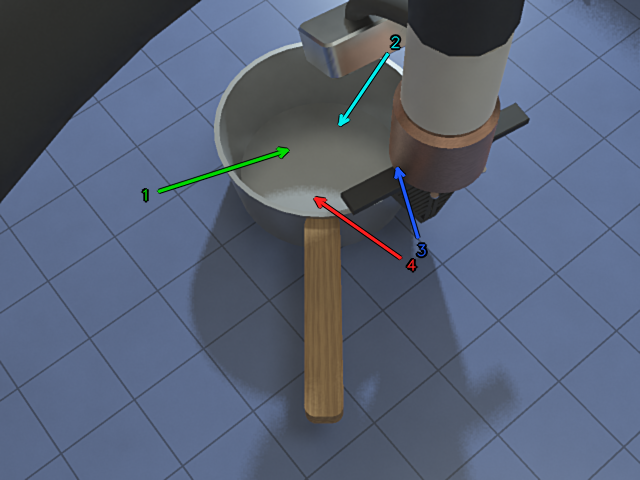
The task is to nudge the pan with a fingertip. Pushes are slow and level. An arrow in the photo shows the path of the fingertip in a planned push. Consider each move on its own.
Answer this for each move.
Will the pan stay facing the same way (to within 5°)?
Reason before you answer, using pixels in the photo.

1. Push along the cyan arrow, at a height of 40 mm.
Center of mass: (322, 164)
Path: (387, 54) to (340, 124)
The line of the push goes through the center of mass.
That leaves almost no lever to turn it.
Answer: Yes.

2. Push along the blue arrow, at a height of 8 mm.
Center of mass: (322, 164)
Path: (417, 237) to (397, 168)
Looking along the push, its line passes 53 mm right of the center of mass.
Pushing on the right turns it counterclockwise.
Answer: No.
